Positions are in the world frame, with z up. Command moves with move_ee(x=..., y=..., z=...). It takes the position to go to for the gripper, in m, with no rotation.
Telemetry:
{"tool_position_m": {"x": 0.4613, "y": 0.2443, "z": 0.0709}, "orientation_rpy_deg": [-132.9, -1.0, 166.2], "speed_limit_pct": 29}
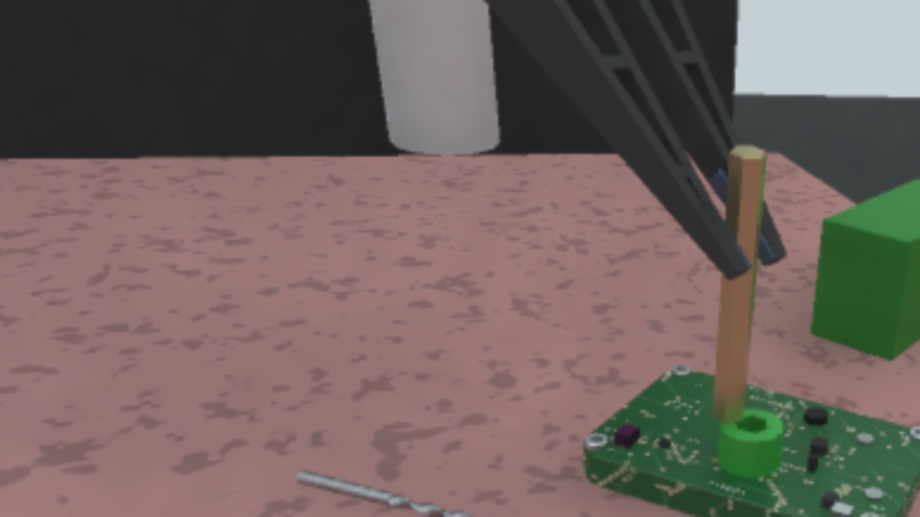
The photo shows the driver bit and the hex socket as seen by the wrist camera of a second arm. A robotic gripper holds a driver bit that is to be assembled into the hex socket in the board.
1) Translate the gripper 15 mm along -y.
move_ee(x=0.4613, y=0.2293, z=0.0709)

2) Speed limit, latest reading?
29%
